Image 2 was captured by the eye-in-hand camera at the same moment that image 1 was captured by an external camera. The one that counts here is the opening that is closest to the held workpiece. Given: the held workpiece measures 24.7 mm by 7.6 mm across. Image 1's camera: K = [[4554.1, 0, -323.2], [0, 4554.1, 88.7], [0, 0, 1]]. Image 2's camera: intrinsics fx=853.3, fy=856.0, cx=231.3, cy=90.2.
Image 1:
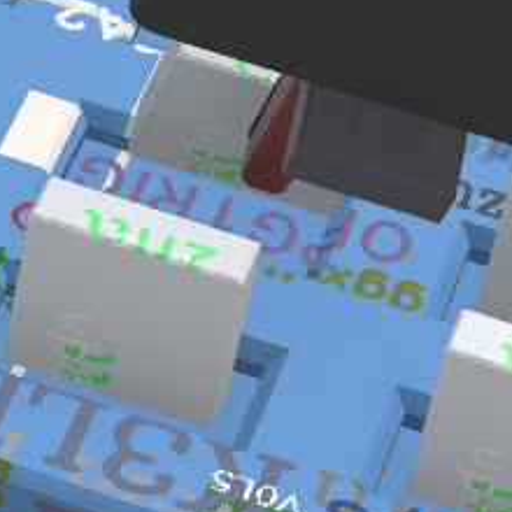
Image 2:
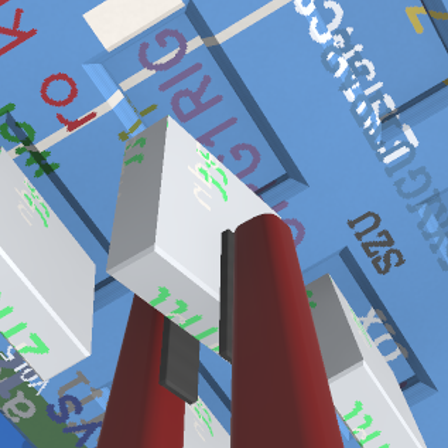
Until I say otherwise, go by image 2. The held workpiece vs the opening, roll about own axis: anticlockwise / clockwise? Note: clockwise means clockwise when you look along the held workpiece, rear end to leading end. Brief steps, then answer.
Across its leading end, its midline runs from (188, 189) to (224, 167)
Matched to the opening, that would run from (186, 186) to (227, 170)
So it's rolled about 9° anticlockwise
Answer: Anticlockwise

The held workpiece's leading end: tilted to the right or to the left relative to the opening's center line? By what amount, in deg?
Right, 10 degrees

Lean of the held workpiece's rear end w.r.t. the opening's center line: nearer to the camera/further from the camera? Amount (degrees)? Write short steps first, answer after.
Leading end at (206, 178)
20 mm back along its center line: (201, 293)
If it were straight, that would be at (222, 254)
The difference has a component of 39.1 px further from the camera
At about 7.14 px/mm, that's 39.1 / 7.14 = 5.5 mm
Its rear end leans asin(5.5 / 20) = 16° that way, so its leading end points nearer to the camera
Answer: Further, 16 degrees

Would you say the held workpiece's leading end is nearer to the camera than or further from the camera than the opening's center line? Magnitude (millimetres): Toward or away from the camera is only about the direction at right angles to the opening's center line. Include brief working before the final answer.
Image 2: leading end at (206, 178), opening at (200, 128)
Image 1: leading end at (233, 160), opening at (196, 188)
Let g be the gap along the axis, d the offset away from image 2's camera, and s the offset to the right in image 2
s ≈ -0.6 mm
In image 2 it looks 7.0 mm out along the axis: 0.4 g + 0.92 d + 0.01 s = 7.0
In image 1 it looks 4.0 mm out along the axis: 0.75 g - 0.32 d + 0.58 s = 4.0
Solving: g = 7.6 mm, d = 4.3 mm
Answer: Further, 4.3 mm

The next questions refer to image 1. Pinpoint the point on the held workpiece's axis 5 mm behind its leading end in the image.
(245, 139)

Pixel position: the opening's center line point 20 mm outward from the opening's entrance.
(224, 60)

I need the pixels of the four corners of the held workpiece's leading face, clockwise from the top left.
(141, 106), (336, 167), (326, 215), (130, 153)

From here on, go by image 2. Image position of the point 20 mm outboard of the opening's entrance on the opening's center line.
(214, 191)

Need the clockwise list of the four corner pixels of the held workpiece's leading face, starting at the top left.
(131, 139), (168, 116), (276, 214), (240, 234)

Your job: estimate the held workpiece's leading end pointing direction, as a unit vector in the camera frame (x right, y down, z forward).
[0.01, -0.62, 0.79]

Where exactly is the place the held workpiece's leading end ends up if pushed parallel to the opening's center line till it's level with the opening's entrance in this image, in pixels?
(201, 155)

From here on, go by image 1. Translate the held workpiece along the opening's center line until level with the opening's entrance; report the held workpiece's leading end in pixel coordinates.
(223, 208)
